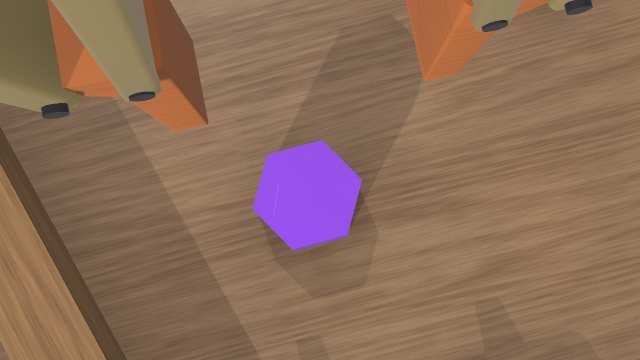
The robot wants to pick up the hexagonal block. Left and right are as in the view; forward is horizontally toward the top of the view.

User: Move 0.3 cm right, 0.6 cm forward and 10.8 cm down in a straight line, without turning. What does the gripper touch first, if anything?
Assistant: Nothing
